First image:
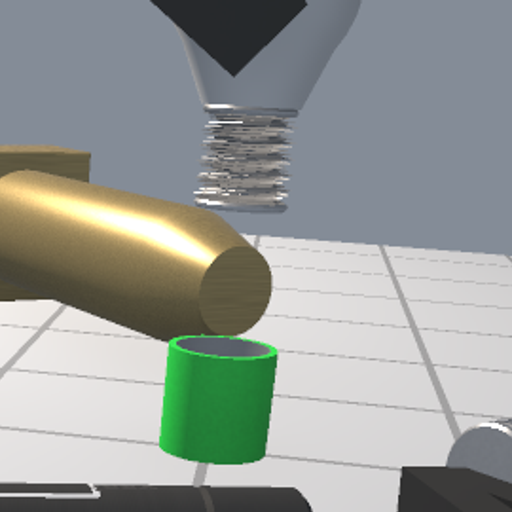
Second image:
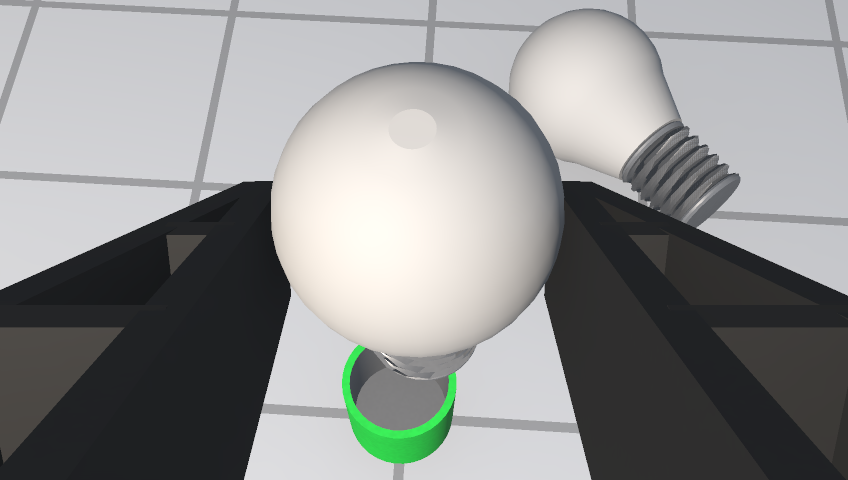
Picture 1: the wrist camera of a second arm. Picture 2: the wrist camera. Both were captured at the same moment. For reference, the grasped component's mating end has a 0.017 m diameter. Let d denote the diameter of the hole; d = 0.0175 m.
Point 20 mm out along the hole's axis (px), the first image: [235, 236]
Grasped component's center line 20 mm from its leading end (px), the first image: [253, 87]
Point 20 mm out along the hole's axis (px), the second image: [396, 342]
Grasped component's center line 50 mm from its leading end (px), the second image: [413, 145]
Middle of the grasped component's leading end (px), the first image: [239, 208]
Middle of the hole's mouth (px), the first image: [223, 346]
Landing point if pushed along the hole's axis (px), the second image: [423, 381]
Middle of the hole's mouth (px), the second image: [399, 381]
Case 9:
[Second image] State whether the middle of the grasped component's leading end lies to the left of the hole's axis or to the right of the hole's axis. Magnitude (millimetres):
Right, 4 mm
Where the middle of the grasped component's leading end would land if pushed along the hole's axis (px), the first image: [224, 351]
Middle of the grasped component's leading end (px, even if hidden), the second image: [424, 329]
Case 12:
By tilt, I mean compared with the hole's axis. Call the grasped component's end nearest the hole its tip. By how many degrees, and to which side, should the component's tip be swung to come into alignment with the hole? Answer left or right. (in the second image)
1.7 degrees, left
